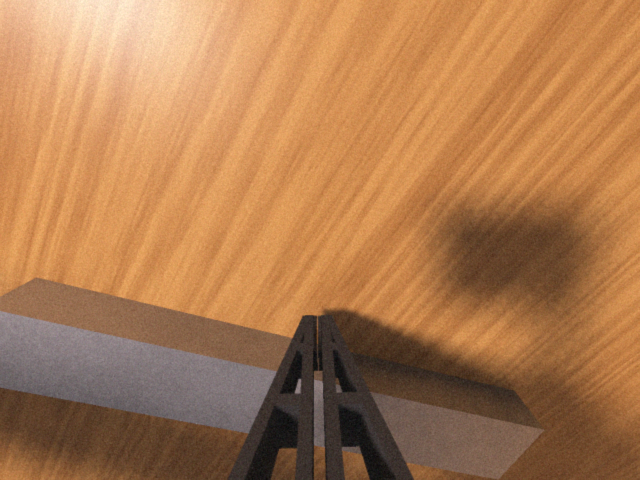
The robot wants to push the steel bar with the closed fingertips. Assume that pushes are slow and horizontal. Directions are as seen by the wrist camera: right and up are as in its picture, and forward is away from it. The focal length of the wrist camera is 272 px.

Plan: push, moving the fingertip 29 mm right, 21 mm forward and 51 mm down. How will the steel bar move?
It slides, and turns clockwise by about 15° (seen from above).

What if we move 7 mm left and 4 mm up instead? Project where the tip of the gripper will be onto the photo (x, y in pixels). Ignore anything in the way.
[298, 314]
